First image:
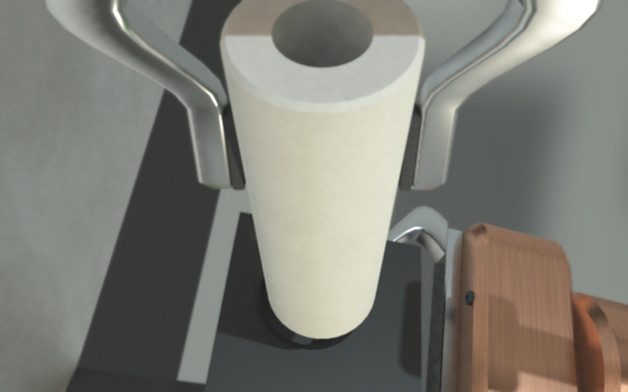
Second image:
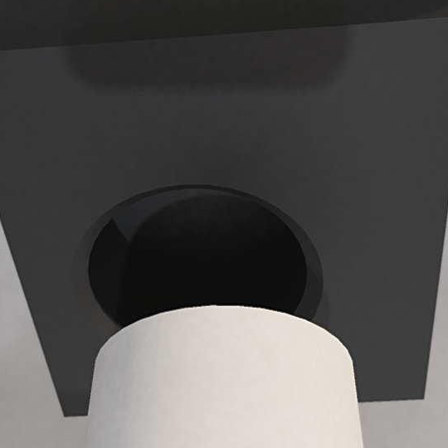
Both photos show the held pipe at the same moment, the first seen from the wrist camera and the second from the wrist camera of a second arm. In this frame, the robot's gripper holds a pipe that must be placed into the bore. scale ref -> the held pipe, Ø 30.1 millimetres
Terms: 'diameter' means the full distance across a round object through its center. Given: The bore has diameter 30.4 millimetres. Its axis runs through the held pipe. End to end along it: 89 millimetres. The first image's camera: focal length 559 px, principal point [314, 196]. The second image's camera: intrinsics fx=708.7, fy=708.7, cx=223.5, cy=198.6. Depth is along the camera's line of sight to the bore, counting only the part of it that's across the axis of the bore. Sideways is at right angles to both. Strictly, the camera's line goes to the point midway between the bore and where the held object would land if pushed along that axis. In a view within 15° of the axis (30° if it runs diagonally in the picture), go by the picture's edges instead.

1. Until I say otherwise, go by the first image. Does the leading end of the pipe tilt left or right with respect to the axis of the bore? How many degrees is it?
12° right
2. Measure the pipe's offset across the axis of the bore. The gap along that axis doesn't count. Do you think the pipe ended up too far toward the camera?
Yes
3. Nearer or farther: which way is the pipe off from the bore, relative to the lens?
Nearer
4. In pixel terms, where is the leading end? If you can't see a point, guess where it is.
[321, 286]
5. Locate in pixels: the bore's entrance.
[309, 294]
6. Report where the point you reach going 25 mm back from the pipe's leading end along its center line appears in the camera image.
[321, 243]
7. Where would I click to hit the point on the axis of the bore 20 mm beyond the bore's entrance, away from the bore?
[324, 268]
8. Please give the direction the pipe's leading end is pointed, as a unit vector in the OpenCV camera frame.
[0.01, 0.55, 0.83]
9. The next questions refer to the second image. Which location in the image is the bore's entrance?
[197, 288]
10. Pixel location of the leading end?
[223, 376]
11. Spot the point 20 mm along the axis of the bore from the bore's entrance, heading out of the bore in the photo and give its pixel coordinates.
[191, 408]
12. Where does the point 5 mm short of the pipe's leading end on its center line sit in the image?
[223, 417]
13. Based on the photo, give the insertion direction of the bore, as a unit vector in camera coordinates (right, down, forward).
[0.00, -0.57, 0.82]
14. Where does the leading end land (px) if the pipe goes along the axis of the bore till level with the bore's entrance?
[224, 285]
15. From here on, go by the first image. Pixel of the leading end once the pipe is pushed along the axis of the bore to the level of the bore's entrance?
[309, 305]
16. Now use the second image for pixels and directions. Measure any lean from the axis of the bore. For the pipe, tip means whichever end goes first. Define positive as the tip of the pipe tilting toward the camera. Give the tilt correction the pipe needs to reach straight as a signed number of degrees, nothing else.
-13
